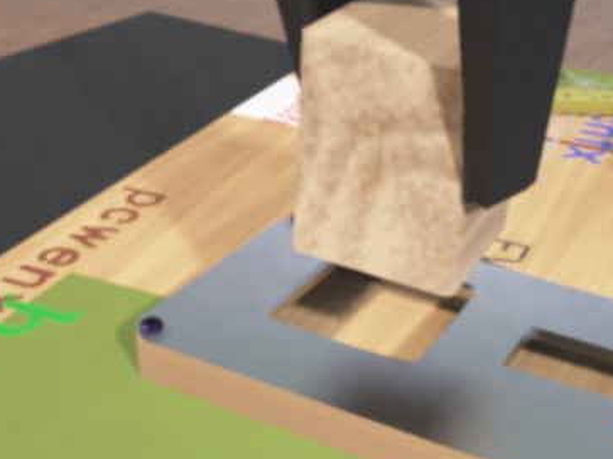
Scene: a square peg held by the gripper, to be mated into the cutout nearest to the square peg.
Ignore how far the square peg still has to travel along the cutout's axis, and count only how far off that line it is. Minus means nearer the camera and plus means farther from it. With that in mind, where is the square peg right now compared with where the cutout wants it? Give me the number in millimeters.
-12.1 mm
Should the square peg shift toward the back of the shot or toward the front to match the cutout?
Toward the back
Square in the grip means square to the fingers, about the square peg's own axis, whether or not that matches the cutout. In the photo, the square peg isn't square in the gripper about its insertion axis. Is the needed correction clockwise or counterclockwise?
Clockwise
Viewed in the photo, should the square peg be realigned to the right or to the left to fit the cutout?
Left
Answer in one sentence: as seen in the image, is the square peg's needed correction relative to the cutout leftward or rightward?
Its needed correction is leftward.
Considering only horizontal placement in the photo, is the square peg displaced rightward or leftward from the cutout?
It's displaced rightward.
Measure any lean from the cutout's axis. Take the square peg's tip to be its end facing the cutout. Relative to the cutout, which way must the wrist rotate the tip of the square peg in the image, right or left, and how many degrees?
Right, 2 degrees
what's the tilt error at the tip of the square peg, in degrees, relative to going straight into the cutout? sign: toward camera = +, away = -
-2°
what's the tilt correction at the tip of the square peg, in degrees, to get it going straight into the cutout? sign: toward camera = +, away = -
+2°
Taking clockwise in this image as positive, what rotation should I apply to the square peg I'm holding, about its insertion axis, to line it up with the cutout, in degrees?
+3°
